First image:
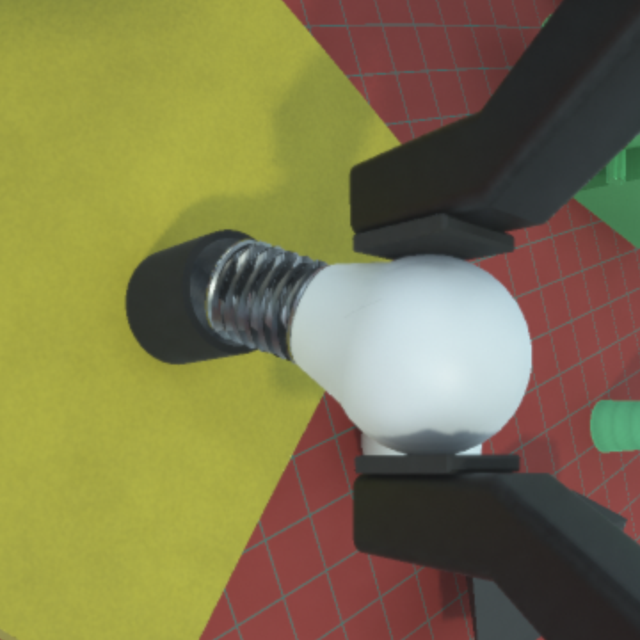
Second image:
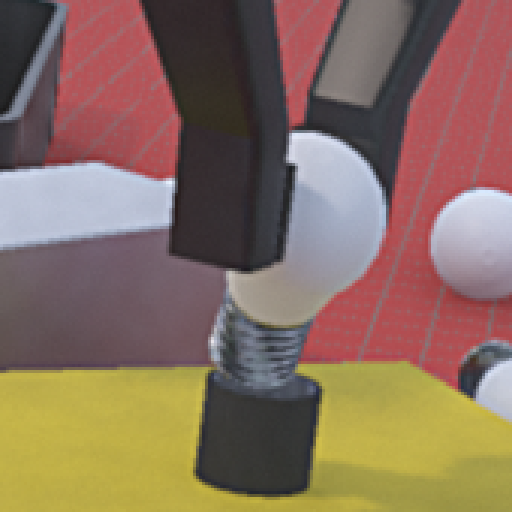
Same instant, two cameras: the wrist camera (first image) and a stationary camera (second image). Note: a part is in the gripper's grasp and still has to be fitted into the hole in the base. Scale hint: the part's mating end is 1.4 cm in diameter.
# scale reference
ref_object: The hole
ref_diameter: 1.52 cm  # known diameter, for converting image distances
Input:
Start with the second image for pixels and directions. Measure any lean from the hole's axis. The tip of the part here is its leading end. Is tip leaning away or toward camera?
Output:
away

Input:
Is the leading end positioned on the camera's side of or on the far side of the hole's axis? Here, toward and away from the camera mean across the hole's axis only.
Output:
far side

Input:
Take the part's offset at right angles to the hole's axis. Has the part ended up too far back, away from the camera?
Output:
Yes

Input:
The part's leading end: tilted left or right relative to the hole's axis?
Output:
left

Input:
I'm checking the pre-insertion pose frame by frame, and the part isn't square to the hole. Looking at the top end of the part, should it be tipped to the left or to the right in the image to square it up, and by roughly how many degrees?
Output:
To the left, about 8°
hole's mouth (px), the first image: (234, 291)
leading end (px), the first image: (235, 286)
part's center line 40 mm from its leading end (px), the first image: (510, 385)
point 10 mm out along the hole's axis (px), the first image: (281, 280)
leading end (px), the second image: (252, 357)
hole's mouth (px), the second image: (264, 382)
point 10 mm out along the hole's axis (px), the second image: (273, 317)
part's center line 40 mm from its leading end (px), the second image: (319, 163)
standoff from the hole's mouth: 3.3 mm
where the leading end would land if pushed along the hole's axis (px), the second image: (249, 379)
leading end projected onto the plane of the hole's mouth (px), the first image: (220, 290)

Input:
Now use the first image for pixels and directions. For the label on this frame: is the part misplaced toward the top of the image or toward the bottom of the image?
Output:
Top

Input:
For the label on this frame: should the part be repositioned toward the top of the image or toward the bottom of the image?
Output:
Bottom
